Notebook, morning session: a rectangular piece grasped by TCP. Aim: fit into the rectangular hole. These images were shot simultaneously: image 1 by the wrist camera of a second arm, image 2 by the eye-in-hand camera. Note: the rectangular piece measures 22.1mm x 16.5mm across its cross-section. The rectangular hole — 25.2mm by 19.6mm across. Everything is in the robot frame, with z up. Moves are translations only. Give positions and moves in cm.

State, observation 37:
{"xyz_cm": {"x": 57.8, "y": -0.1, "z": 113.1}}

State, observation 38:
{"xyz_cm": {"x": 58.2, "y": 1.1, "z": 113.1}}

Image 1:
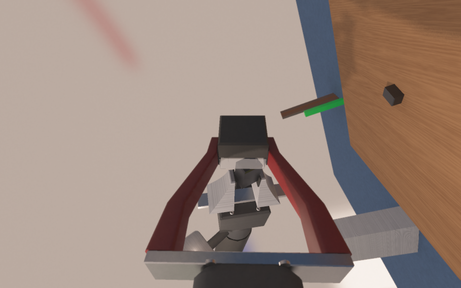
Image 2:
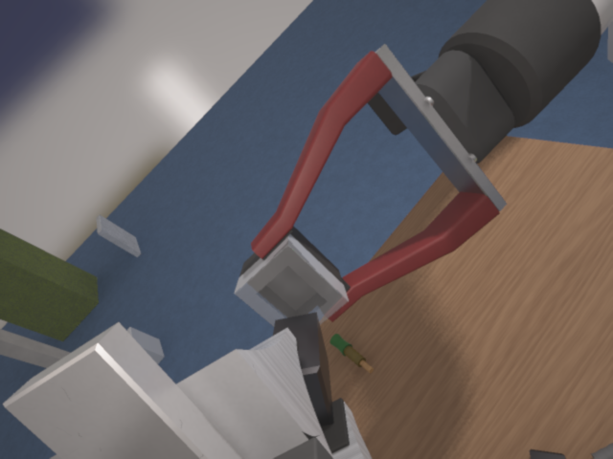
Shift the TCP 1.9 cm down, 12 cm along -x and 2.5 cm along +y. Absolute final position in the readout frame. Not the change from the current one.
{"x": 46.2, "y": 3.6, "z": 111.2}
